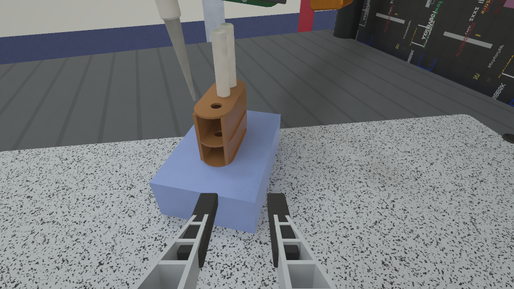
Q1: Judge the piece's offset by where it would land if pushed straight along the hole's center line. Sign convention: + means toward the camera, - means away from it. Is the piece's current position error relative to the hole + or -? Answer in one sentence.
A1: The error is +.
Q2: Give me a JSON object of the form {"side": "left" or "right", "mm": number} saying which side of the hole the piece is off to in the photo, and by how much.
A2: {"side": "left", "mm": 14.6}
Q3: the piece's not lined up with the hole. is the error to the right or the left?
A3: to the left
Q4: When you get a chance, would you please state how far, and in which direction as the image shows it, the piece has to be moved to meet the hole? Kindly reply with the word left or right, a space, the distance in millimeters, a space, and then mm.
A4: right 14.6 mm
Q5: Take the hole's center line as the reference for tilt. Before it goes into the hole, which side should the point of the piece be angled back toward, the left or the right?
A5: It should be angled back toward the left.
